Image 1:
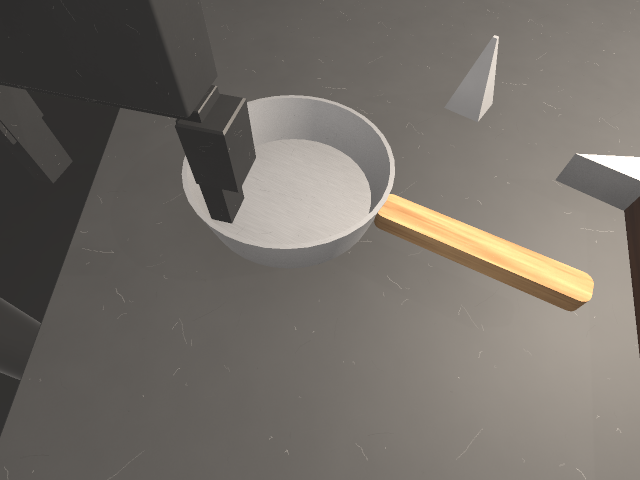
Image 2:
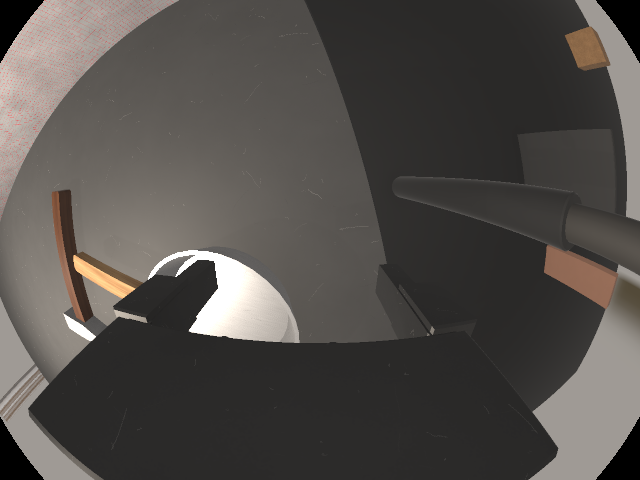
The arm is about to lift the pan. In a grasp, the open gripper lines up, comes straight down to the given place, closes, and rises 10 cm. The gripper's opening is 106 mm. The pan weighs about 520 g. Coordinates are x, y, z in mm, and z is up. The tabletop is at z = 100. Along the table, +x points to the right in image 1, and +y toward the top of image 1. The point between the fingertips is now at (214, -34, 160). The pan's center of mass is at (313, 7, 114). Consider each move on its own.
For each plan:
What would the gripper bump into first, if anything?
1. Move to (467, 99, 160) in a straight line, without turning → Nothing
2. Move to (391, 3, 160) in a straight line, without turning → Nothing
